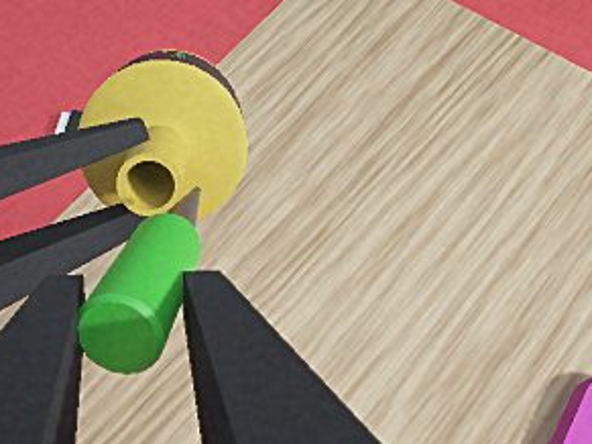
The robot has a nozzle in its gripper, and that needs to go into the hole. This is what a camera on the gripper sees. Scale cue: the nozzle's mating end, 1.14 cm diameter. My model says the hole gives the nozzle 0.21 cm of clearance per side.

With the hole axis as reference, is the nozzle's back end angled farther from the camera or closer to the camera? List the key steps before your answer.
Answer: Tip at (197, 190)
50 mm back along its center line: (156, 265)
If it were straight, that would be at (191, 267)
The difference has a component of 6.9 px farther from the camera
At about 4.41 px/mm, that's 6.9 / 4.41 = 1.6 mm
Its back end leans asin(1.6 / 50) = 2° that way, so its tip points closer to the camera
Answer: Farther

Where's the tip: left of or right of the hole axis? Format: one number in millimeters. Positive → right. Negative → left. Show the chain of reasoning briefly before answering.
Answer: Tip at (197, 190), hole at (149, 185)
Gap along the axis ≈ 9.8 mm
Pushed straight in, it lands at (197, 180)
Its miss has a component of 46.3 px right
Scale that way ≈ 3.33 px/mm
Offset = 46.3 / 3.33 = 13.9 mm
Answer: 13.9

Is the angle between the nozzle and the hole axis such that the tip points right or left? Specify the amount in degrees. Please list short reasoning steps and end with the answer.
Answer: Tip at (197, 190)
50 mm back along its center line: (156, 265)
If it were straight, that would be at (191, 267)
The difference has a component of 34.4 px left
At about 4.89 px/mm, that's 34.4 / 4.89 = 7.0 mm
Its back end leans asin(7.0 / 50) = 8° that way, so its tip points right
Answer: Right, 8°

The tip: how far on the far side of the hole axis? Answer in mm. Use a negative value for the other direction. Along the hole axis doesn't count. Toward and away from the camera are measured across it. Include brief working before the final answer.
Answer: Tip at (197, 190), hole at (149, 185)
Gap along the axis ≈ 9.8 mm
Pushed straight in, it lands at (197, 180)
Its miss has a component of 14.9 px closer to the camera
Scale that way ≈ 3.19 px/mm
Offset = 14.9 / 3.19 = 4.7 mm
Answer: -4.7
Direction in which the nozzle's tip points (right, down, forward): [0.23, -0.37, 0.90]
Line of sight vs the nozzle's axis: 21°
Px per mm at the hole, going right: 3.3
